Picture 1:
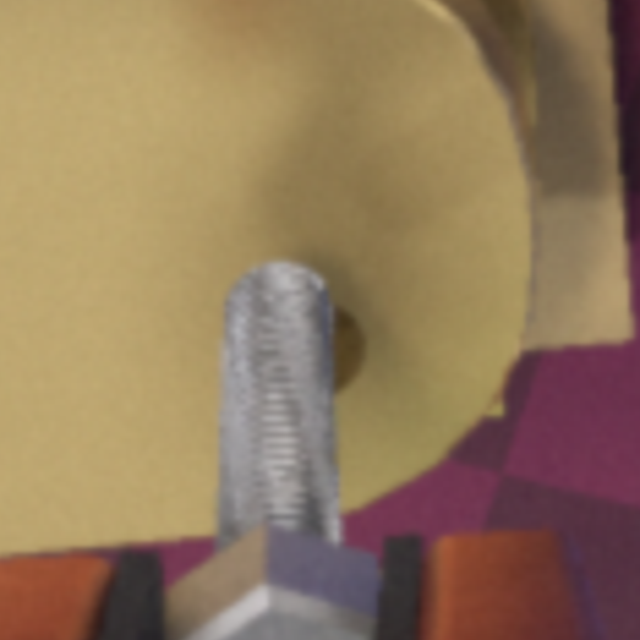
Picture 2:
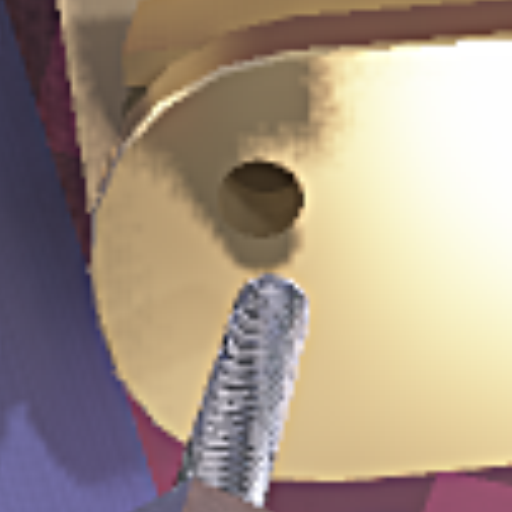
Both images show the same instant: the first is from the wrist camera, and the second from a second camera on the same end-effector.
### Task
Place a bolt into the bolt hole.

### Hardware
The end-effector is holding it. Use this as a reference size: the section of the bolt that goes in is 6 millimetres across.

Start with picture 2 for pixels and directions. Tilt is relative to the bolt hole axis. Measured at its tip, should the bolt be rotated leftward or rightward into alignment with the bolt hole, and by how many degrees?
Leftward, 5.9°
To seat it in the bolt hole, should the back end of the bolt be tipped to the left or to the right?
right
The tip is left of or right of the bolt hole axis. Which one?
right
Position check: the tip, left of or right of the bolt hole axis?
right
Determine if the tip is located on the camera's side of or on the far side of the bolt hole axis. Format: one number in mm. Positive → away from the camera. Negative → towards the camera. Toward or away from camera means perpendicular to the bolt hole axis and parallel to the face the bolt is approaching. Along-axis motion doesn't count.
6.0
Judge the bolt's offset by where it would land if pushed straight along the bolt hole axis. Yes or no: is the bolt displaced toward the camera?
No
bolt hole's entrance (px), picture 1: [308, 349]
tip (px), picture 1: [276, 306]
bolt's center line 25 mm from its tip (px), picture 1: [279, 591]
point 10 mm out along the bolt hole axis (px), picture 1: [292, 448]
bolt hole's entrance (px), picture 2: [260, 199]
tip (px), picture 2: [273, 306]
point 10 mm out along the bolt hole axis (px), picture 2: [252, 267]
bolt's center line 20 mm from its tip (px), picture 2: [225, 474]
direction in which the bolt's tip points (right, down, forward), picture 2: [0.04, -0.30, 0.95]
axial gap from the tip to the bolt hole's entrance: 5.5 mm
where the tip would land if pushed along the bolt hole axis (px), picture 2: [276, 268]
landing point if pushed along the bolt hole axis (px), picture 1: [286, 256]
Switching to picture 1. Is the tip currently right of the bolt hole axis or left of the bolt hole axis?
left
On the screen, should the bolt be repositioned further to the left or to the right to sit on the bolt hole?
It should be repositioned further to the right.
